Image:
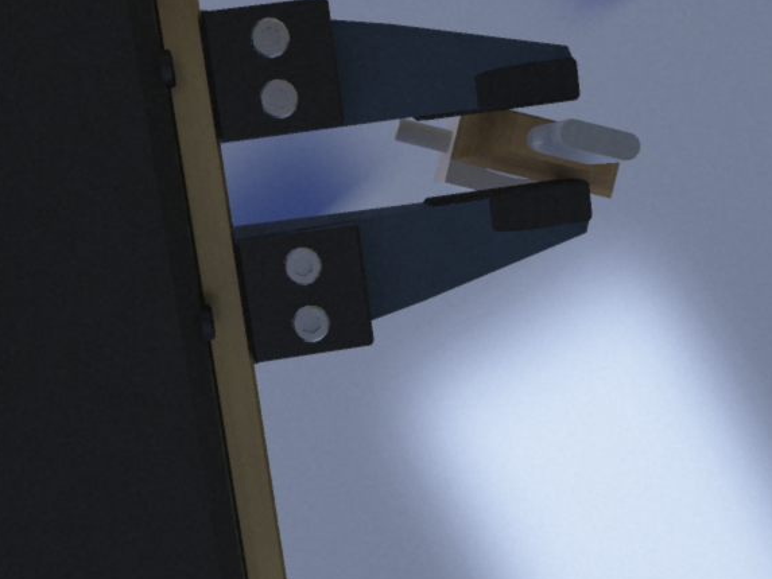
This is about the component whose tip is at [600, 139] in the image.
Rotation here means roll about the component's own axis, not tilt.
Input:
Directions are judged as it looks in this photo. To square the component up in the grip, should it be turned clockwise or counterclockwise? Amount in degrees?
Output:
Counterclockwise, 21 deg

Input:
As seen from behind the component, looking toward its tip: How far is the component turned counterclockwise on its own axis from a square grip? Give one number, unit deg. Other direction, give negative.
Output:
21

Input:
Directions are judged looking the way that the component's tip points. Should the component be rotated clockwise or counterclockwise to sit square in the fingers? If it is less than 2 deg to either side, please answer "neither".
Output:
Clockwise
